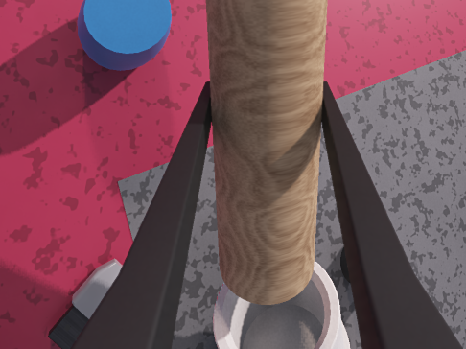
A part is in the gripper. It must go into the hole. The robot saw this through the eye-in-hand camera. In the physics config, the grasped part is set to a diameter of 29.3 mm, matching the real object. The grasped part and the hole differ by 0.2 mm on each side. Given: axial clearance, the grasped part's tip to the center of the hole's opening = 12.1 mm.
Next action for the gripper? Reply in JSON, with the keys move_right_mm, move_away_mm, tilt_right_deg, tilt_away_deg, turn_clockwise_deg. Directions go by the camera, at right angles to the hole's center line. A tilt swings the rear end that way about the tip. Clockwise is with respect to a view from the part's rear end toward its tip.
{"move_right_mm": -0.4, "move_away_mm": -7.5, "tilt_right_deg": -9, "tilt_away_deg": -6, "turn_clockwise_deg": 0}
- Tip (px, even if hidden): (266, 262)
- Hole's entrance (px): (275, 309)
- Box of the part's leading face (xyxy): [224, 228, 308, 303]
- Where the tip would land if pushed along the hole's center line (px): (271, 285)
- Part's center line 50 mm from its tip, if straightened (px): (240, 147)
